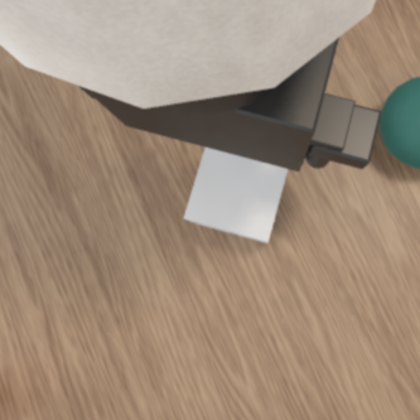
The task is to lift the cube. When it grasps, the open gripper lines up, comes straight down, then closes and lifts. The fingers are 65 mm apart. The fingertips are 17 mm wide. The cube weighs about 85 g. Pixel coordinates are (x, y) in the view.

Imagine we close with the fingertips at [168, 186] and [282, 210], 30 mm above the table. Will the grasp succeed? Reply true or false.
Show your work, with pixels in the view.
Way in: clear.
The fingers overlap it by 15 mm from their tips.
Width at the pads: 45 mm
Once gripped, the pads press on it head-on.
Weight: about 85 g
Center of mass: [240, 193], 5 mm horizontally from the middle of where it's gripped
The pads can hold that.
Answer: true
